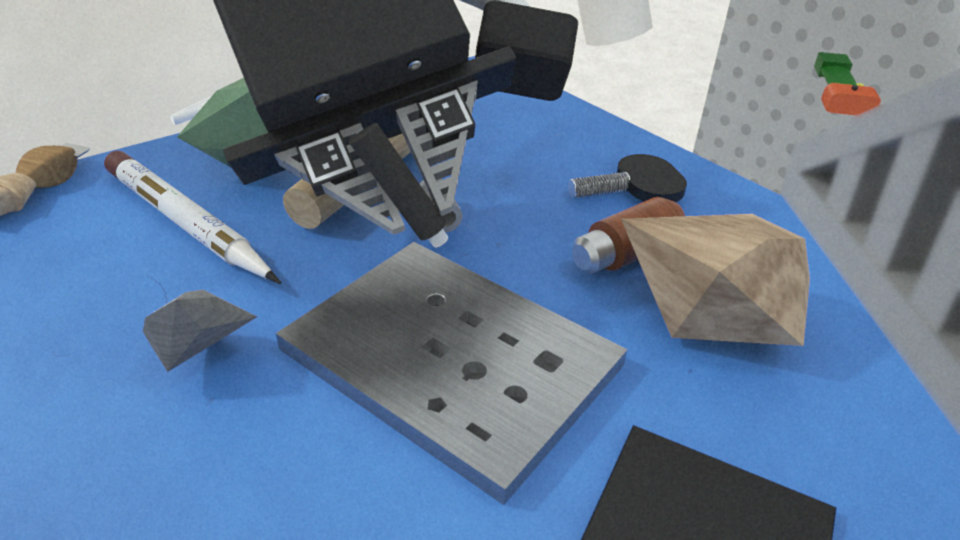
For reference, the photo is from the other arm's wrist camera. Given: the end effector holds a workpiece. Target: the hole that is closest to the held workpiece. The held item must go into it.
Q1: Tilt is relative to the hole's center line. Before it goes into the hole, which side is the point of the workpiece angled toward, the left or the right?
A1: It's angled toward the right.
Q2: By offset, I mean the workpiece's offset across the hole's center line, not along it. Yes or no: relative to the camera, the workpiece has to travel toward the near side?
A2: Yes
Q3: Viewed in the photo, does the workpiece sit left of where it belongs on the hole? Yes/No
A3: No
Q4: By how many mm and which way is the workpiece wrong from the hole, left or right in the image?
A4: 2.3 mm right
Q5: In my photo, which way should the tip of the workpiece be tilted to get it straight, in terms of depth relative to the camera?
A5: Away from the camera
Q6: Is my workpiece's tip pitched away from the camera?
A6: No.
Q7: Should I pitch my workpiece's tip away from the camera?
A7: Yes.
